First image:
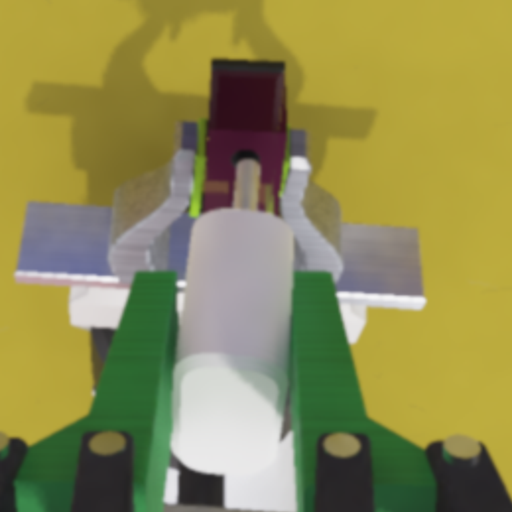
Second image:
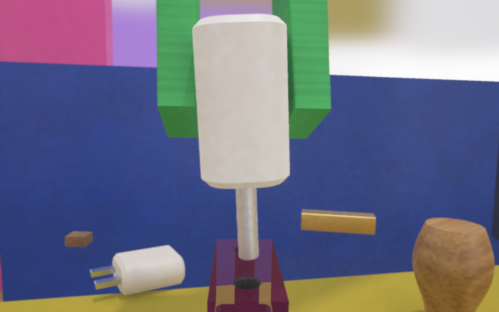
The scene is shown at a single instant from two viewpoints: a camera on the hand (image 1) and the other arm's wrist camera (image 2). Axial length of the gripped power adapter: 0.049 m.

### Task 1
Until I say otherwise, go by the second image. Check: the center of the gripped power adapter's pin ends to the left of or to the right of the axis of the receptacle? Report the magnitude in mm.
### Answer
0.3 mm right

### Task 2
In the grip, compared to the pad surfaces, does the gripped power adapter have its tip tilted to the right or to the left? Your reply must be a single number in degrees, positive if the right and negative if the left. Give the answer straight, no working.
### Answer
3

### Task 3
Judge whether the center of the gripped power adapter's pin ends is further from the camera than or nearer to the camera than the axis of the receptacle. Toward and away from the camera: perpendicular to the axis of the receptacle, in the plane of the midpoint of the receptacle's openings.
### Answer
further

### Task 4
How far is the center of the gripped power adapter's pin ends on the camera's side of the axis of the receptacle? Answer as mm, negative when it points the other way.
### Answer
-3.4

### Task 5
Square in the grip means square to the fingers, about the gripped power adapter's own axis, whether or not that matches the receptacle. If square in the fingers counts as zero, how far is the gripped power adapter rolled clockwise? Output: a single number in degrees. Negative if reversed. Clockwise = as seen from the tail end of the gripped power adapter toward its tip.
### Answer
4

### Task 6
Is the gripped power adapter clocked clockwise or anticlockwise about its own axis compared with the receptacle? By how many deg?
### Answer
0 degrees

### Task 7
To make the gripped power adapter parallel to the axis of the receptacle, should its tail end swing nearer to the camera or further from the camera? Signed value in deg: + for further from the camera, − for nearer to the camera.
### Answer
2

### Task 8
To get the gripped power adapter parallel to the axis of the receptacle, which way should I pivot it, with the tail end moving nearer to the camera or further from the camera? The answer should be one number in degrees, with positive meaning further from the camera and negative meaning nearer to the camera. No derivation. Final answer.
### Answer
2

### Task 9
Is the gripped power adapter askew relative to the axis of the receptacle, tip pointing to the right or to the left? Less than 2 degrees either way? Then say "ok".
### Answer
right

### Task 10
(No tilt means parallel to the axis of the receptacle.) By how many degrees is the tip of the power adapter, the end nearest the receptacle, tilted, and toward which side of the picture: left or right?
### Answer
3° to the right
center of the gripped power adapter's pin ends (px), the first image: (245, 197)
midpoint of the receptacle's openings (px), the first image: (242, 193)
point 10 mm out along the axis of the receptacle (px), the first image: (242, 229)
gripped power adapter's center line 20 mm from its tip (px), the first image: (238, 279)
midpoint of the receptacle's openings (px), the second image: (245, 264)
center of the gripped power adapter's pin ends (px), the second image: (247, 240)
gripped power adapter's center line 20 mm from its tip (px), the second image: (244, 159)
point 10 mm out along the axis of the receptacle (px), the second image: (246, 223)
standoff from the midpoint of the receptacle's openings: 4.6 mm
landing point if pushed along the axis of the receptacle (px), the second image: (247, 258)
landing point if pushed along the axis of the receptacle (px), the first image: (245, 181)

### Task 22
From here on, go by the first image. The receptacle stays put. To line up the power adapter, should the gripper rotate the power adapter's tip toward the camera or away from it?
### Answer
Rotate the tip 2° away from the camera.
